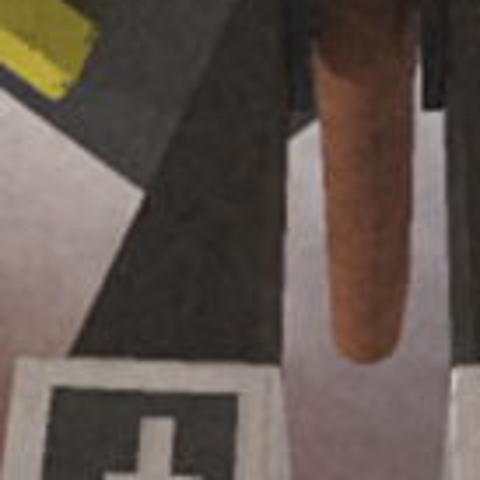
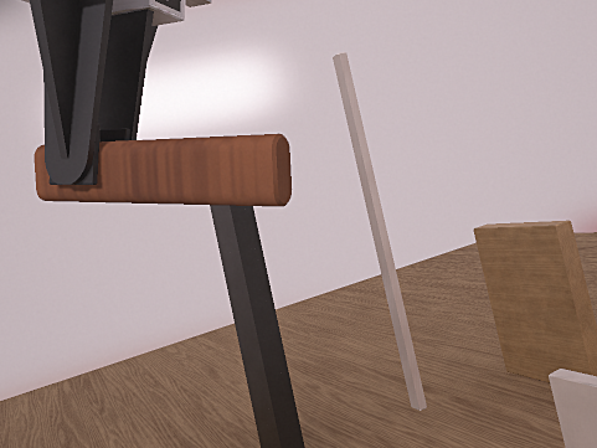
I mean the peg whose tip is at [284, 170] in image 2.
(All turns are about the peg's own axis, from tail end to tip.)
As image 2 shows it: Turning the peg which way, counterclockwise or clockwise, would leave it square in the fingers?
clockwise
